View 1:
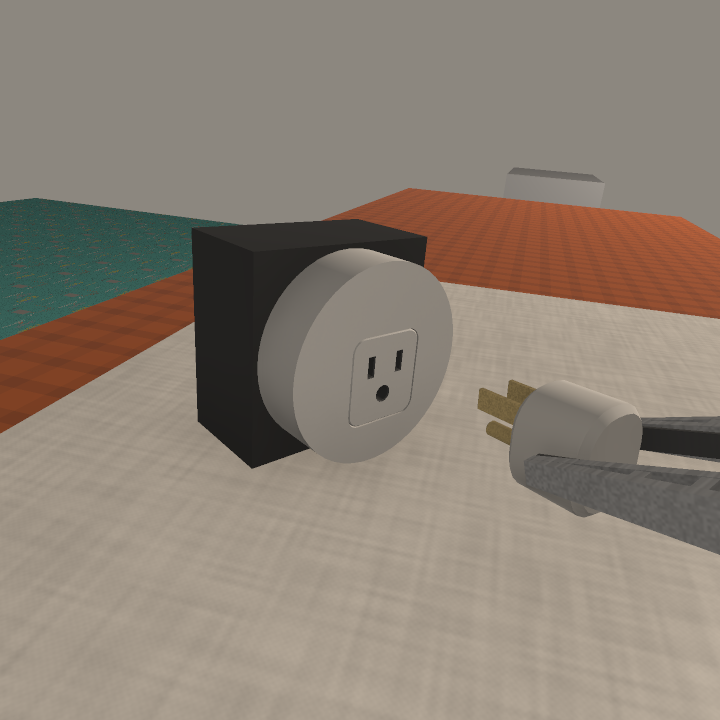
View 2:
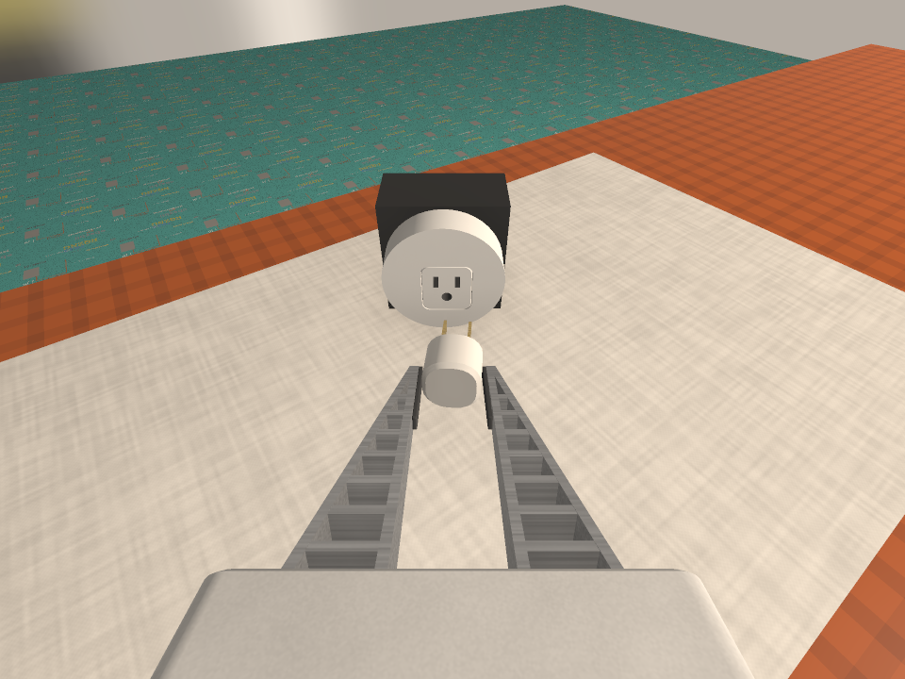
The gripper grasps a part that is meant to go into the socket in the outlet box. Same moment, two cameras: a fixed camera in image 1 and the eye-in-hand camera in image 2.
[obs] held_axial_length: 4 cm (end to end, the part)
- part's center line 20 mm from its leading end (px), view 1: (547, 434)
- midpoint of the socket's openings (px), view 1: (384, 377)
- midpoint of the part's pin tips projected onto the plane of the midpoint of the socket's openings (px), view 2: (457, 283)
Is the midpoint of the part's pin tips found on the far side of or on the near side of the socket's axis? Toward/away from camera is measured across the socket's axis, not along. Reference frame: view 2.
near side
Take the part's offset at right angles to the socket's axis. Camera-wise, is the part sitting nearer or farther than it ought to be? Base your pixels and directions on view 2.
nearer
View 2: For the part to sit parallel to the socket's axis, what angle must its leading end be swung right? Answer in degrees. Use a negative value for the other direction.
-5
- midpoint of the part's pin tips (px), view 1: (492, 409)
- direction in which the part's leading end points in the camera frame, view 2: [0.09, -0.66, 0.75]
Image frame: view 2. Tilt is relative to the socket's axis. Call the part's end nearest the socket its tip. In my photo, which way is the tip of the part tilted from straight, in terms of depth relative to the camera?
Away from the camera
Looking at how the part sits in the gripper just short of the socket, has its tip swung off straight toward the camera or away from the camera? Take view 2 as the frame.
Its tip has swung 4° away from the camera.
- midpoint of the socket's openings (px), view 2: (446, 289)
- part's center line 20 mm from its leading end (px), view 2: (454, 359)
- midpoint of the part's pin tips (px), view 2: (457, 332)
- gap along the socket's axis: 41 mm
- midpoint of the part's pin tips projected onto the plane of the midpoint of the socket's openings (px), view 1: (398, 363)
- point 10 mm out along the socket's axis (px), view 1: (404, 388)
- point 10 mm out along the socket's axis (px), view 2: (446, 300)
